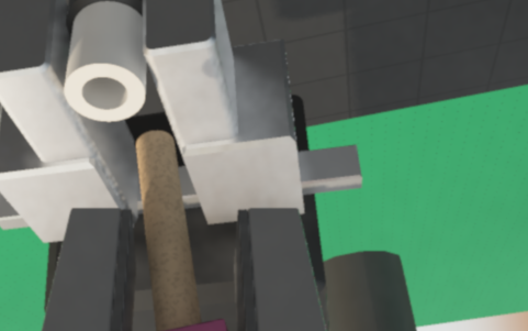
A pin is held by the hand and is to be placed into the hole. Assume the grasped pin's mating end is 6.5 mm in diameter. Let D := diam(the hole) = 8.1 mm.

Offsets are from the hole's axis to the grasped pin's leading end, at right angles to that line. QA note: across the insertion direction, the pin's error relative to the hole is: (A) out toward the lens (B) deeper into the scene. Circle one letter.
B
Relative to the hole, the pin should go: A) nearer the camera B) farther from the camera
A
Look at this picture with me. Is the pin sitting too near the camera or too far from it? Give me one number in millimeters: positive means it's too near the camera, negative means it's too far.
-1 mm
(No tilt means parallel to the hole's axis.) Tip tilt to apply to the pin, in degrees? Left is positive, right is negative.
-7°
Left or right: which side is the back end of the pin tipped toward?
Right
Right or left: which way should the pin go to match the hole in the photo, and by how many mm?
Left, 9 mm
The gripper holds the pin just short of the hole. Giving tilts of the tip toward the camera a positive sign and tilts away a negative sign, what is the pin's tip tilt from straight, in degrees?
-4°
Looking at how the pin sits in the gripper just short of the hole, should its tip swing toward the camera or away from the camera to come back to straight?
Its tip should swing 4° toward the camera.
